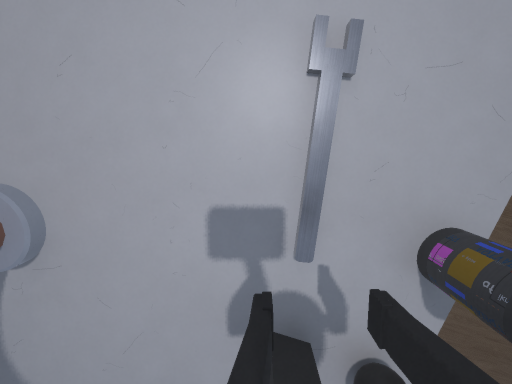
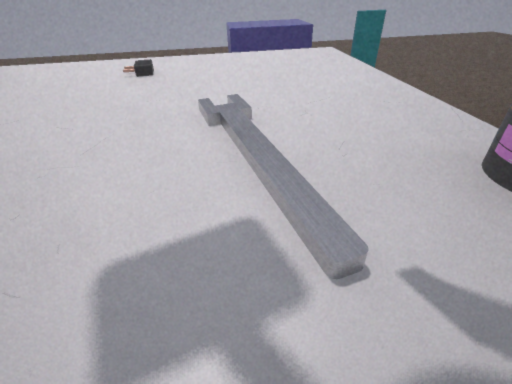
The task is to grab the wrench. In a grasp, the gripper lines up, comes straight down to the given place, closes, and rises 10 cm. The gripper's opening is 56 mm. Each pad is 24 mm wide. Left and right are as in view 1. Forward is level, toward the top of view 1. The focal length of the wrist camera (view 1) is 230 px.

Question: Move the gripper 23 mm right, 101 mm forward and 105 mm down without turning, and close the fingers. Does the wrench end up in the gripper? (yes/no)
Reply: yes

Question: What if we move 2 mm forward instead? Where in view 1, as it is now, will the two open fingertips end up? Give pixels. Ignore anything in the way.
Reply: (272, 308) and (368, 306)

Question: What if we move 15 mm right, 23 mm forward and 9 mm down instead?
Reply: (296, 267) and (389, 265)

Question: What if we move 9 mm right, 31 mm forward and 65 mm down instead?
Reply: (278, 225) and (345, 223)
